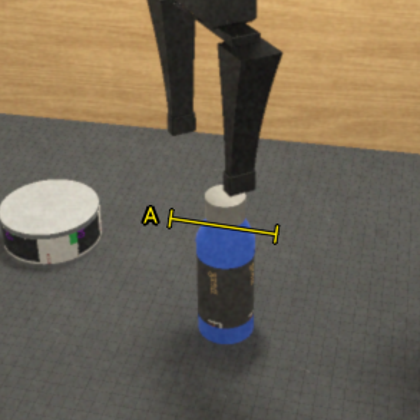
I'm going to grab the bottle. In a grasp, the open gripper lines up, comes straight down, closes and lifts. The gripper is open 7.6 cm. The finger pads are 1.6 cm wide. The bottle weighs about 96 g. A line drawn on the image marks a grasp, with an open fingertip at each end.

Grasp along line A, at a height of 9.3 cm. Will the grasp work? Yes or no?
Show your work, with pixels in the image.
Open fingertips: (170, 218) and (276, 234)
Way in: clear.
The fingers overlap it by 2.3 cm from their tips.
Width at the pads: 3.0 cm
Once gripped, the pads press on it about 25° from head-on.
Weight: about 96 g
Center of mass: (225, 270), 0.3 cm horizontally from the middle of where it's gripped
The pads can hold that.
Answer: Yes
